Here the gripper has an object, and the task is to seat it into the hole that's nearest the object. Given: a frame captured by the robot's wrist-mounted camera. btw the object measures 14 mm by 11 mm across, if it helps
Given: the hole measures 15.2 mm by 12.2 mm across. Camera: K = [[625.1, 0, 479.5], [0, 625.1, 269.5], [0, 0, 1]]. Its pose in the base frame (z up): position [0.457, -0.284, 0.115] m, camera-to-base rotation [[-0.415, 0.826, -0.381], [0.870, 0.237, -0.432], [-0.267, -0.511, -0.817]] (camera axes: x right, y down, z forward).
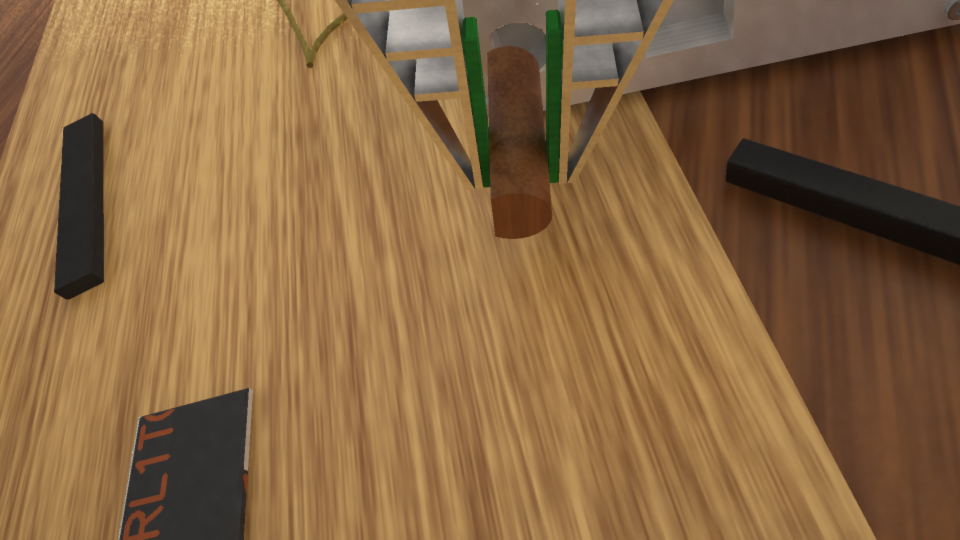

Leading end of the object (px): (507,72)
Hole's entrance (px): (517,53)
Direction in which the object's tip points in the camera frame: [-0.01, -0.85, 0.53]
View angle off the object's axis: 40 degrees
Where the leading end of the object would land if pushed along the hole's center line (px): (506,48)
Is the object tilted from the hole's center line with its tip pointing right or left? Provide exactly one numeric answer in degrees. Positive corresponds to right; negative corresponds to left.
0
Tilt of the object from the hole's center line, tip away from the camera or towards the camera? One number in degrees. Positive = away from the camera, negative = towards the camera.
0
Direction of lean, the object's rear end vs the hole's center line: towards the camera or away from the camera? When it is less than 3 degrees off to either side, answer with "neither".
neither
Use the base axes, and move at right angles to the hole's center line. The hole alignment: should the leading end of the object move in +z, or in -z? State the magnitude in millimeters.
1.9 mm -z
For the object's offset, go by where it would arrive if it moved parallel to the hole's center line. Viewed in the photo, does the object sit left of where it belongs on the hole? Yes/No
Yes
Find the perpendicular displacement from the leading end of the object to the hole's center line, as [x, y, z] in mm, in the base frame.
[-0.9, 1.9, -1.9]
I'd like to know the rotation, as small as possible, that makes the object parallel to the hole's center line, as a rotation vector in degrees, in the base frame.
[0, 0, 0]
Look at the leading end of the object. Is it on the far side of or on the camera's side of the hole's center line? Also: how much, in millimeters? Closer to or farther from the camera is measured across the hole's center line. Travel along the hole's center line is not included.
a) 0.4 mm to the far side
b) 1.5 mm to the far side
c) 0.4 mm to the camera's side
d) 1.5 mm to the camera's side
d
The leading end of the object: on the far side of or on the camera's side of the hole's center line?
Camera's side
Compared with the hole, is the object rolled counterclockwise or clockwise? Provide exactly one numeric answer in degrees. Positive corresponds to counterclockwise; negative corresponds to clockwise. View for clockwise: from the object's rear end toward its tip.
-10
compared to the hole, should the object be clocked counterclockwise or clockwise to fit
counterclockwise
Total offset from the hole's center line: 2.8 mm
